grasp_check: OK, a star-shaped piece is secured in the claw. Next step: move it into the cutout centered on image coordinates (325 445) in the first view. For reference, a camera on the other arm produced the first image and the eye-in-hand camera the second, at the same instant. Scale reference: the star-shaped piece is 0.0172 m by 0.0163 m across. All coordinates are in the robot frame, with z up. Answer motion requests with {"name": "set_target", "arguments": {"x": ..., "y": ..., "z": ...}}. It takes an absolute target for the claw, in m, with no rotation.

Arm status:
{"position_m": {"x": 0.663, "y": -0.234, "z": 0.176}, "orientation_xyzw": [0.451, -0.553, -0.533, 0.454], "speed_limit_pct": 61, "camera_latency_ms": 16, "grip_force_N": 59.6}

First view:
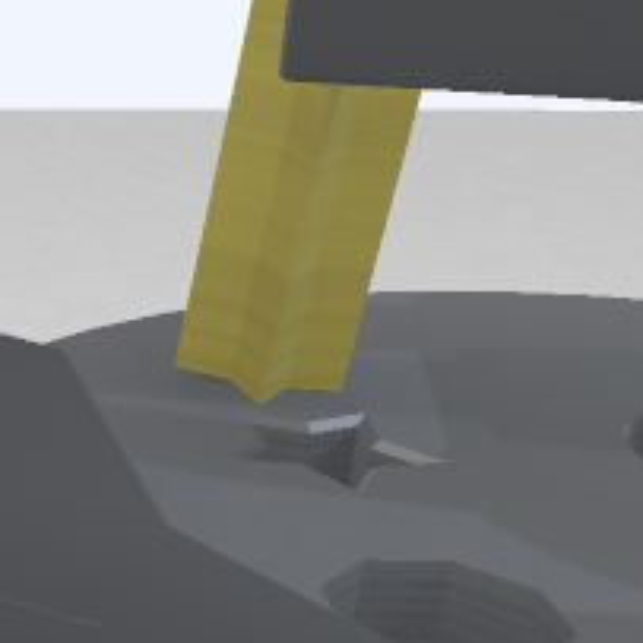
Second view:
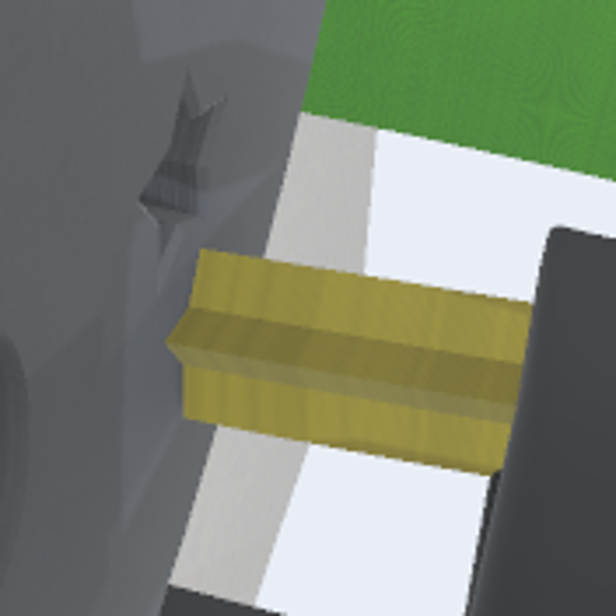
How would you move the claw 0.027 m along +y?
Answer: {"name": "set_target", "arguments": {"x": 0.663, "y": -0.207, "z": 0.176}}
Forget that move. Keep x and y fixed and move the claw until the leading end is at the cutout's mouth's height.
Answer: {"name": "set_target", "arguments": {"x": 0.663, "y": -0.234, "z": 0.175}}
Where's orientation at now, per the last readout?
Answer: [0.451, -0.553, -0.533, 0.454]
